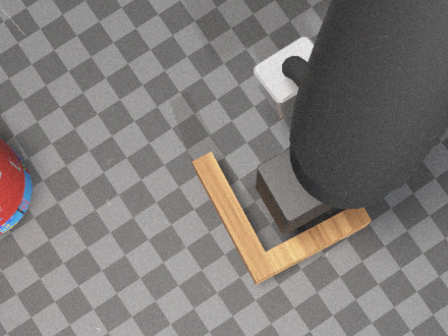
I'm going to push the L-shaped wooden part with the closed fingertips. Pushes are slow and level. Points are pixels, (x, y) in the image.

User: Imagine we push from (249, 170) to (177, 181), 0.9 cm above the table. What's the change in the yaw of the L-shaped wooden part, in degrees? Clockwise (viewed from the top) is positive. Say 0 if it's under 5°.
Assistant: -27
